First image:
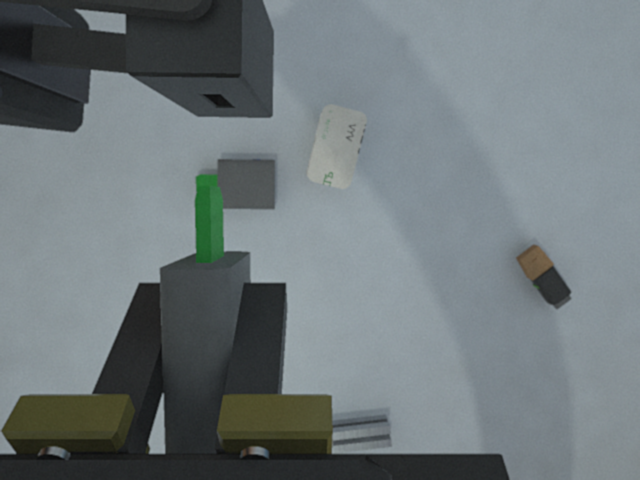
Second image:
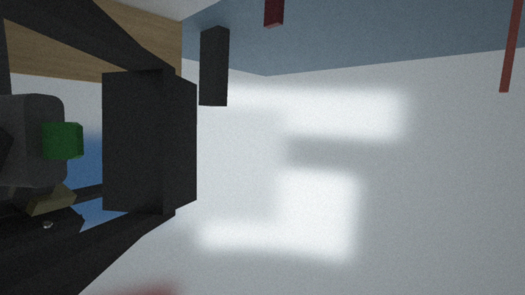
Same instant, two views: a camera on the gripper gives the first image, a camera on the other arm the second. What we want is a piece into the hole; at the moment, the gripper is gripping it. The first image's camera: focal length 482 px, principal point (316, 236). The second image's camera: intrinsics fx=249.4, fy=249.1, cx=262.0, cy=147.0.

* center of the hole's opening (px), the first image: (218, 101)
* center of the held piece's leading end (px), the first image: (209, 186)
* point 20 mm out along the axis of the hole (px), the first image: (217, 180)
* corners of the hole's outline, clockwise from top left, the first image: (199, 94), (219, 94), (233, 107), (216, 107)
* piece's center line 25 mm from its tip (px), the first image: (211, 282)
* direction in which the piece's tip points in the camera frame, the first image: [-0.01, -1.00, -0.07]
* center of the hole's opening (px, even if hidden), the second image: (127, 141)
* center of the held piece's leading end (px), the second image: (80, 140)
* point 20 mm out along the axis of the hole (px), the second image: (87, 141)
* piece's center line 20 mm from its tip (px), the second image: (45, 140)
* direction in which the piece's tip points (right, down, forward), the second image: [0.97, 0.01, -0.26]
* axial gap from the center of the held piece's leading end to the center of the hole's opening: 21.5 mm
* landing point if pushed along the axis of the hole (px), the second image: (123, 140)
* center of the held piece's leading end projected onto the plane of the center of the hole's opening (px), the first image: (209, 101)
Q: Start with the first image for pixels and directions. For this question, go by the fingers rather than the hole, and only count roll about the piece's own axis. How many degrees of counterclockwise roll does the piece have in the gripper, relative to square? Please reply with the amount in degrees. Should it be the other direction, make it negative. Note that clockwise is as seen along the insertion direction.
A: 0
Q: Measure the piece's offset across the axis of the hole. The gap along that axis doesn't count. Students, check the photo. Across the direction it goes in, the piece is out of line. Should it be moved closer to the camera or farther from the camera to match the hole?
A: Closer
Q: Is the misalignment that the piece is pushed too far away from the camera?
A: Yes
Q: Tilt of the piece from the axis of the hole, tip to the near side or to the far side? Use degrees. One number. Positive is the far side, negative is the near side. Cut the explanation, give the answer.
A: 1
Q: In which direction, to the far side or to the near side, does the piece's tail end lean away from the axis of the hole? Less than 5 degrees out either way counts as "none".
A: none
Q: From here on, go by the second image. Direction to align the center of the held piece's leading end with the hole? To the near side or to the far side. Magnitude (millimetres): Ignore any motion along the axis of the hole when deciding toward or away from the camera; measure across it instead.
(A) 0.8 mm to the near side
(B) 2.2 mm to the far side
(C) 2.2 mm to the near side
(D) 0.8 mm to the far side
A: B
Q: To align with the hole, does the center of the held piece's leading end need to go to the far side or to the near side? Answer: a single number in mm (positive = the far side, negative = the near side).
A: 2.2
